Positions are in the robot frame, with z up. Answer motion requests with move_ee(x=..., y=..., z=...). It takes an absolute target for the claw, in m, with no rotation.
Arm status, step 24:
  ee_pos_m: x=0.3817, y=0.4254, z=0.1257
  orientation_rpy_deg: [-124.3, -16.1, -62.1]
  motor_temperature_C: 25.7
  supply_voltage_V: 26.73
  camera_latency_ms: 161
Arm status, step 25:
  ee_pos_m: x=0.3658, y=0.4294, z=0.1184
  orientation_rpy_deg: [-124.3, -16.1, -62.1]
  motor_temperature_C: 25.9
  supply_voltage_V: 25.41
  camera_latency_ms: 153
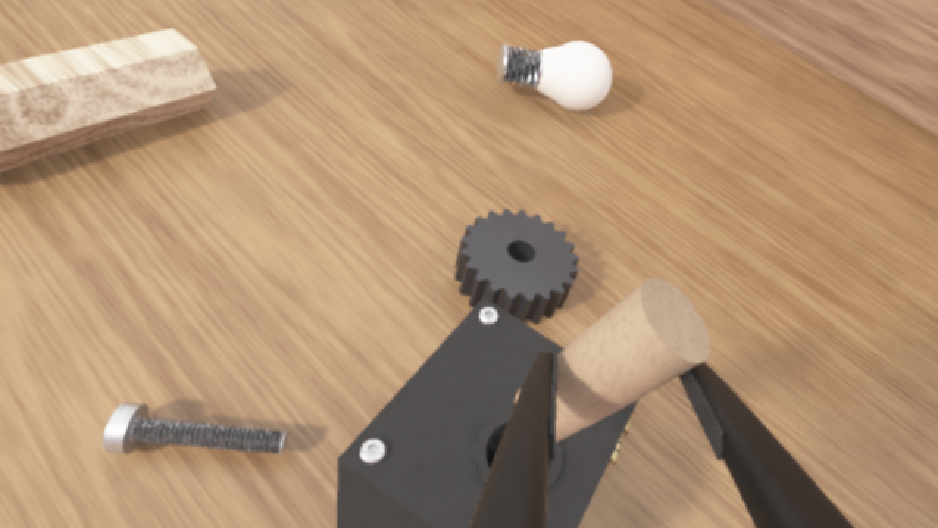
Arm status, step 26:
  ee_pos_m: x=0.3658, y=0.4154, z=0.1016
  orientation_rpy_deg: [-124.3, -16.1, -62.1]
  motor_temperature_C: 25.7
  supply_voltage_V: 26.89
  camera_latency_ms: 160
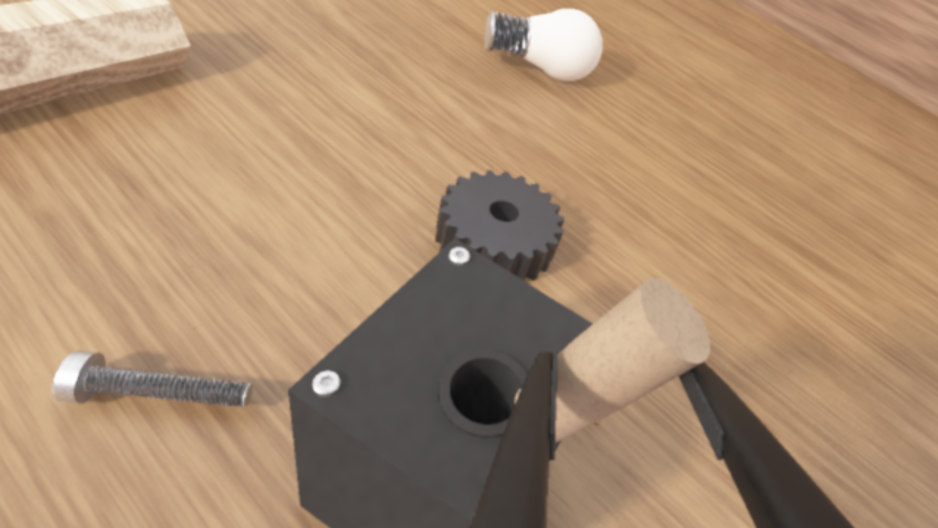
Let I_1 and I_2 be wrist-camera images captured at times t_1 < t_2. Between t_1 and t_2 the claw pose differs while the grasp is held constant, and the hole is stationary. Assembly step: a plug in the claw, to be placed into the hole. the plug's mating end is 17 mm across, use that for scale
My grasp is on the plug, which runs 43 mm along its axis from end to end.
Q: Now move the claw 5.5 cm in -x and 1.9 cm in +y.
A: move_ee(x=0.3108, y=0.4344, z=0.1016)

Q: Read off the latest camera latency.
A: 160 ms
